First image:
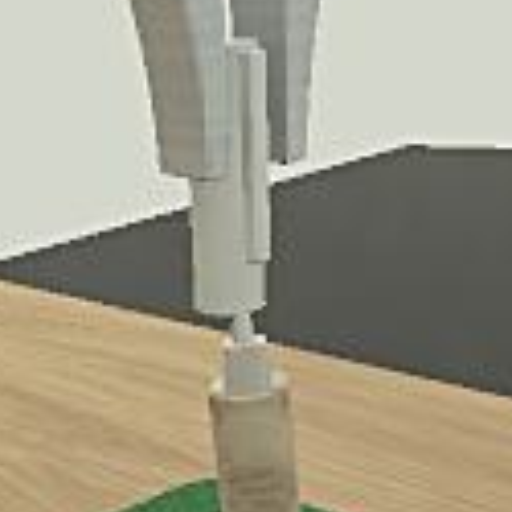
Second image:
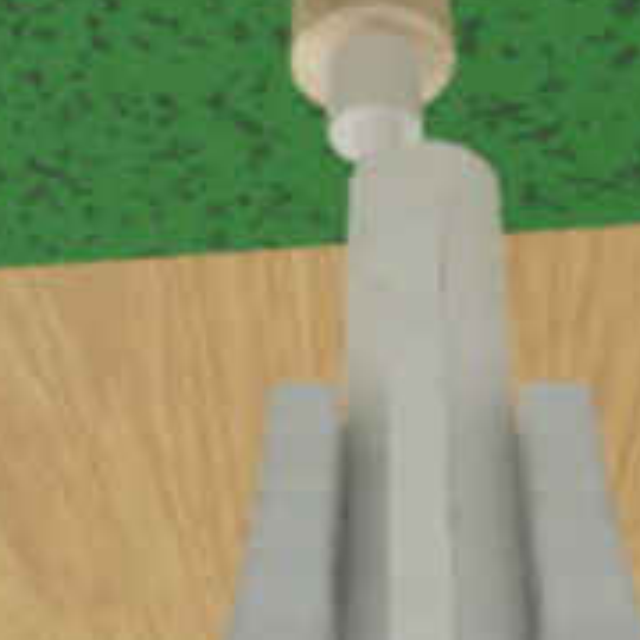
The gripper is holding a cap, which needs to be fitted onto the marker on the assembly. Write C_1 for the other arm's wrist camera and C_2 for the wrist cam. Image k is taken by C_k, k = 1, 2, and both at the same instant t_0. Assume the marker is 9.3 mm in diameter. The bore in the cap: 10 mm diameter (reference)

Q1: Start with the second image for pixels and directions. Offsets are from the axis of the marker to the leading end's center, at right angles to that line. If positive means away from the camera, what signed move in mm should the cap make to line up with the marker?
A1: +2.1 mm
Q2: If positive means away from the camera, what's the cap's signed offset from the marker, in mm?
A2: -2.1 mm
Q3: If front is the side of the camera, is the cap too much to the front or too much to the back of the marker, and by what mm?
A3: Too much to the front, 2.1 mm.
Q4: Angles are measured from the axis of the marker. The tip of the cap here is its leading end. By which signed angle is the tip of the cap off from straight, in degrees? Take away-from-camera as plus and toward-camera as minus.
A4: +3°
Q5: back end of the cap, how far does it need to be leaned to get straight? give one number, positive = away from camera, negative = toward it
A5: +3°
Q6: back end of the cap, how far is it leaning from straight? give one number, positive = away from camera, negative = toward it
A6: -3°
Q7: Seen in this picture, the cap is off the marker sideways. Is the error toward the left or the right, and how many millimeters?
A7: Toward the right, 3.9 mm
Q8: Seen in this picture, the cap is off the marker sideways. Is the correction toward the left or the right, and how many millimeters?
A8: Toward the left, 3.9 mm
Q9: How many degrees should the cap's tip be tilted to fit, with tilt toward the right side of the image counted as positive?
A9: -2°
